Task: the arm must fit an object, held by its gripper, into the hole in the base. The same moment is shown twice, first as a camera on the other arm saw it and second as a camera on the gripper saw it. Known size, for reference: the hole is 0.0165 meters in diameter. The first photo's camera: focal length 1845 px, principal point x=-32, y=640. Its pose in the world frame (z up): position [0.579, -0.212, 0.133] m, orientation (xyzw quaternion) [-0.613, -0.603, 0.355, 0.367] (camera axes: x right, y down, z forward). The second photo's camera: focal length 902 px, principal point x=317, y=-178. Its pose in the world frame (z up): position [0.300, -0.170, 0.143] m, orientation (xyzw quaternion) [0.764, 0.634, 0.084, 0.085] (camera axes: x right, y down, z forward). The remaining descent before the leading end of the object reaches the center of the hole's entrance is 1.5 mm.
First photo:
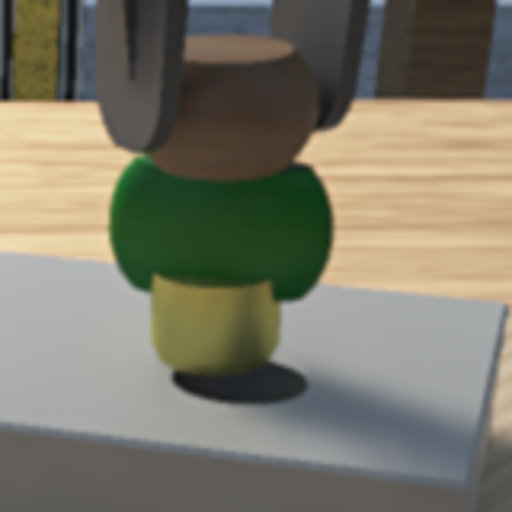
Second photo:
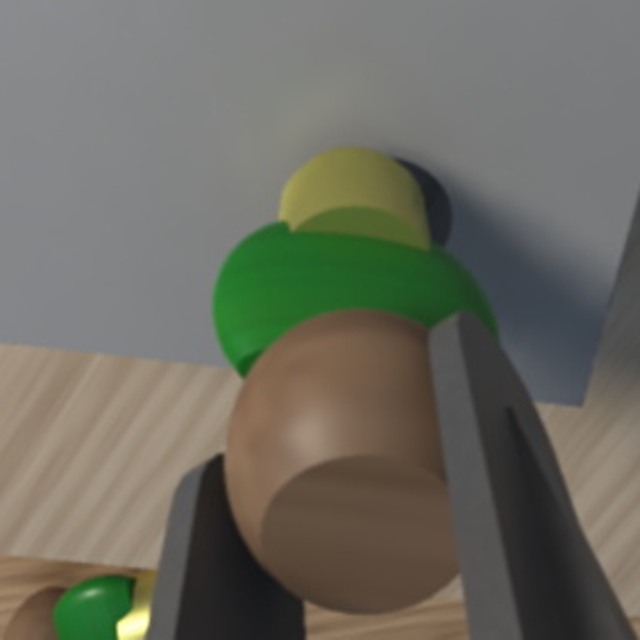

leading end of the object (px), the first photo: x=213, y=355
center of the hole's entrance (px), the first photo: x=239, y=380
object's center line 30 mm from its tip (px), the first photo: x=224, y=108
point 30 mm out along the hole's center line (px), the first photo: x=260, y=129
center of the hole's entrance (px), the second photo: x=380, y=221
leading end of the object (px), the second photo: x=351, y=199
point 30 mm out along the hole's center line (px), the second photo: x=413, y=466
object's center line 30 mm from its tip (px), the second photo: x=361, y=450
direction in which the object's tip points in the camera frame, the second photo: [0.01, -0.26, 0.97]
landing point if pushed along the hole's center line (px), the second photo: x=350, y=190
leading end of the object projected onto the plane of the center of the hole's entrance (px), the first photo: x=213, y=367
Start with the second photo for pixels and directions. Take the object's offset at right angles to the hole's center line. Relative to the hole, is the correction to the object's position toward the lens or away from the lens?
Away from the lens
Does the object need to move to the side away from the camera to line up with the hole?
Yes
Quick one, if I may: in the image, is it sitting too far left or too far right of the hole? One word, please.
left
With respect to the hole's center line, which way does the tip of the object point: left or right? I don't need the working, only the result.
right
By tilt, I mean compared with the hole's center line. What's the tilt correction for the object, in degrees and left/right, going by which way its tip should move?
2° left
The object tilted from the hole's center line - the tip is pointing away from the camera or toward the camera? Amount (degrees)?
toward, 1 degree
